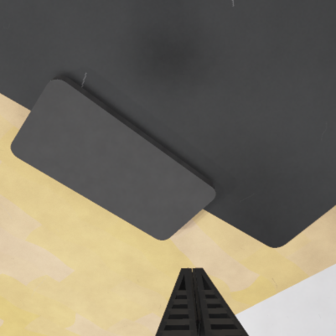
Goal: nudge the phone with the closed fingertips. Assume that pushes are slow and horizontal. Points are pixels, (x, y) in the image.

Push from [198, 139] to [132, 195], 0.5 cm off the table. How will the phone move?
It slides, and turns clockwise by about 30° (seen from above).
